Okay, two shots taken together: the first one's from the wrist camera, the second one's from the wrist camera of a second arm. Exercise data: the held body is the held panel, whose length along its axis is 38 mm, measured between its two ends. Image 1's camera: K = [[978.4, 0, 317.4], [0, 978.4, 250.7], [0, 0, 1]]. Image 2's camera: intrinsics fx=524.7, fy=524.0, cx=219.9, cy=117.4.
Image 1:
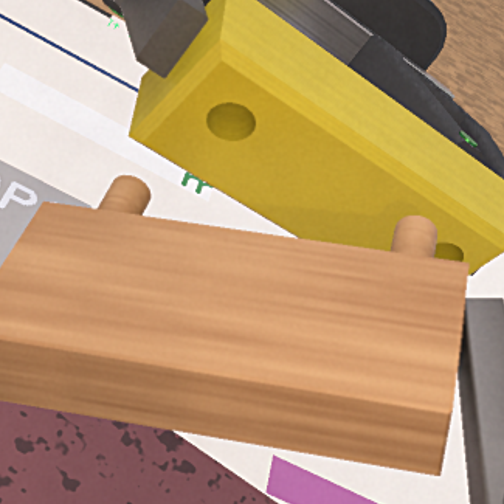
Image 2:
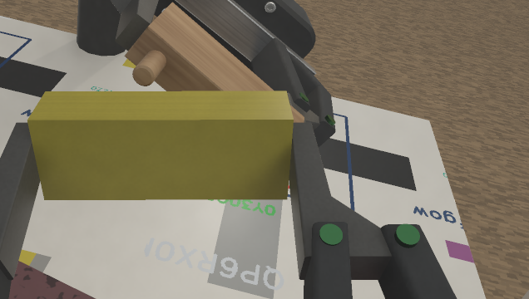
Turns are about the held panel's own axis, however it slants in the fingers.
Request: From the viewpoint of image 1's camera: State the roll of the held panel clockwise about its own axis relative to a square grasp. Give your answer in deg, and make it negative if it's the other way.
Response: 2
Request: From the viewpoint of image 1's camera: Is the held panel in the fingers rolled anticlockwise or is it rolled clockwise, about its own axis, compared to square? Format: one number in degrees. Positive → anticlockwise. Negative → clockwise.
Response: -2
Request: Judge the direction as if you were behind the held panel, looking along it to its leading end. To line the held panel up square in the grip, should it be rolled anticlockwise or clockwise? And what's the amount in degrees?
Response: anticlockwise, 2 deg
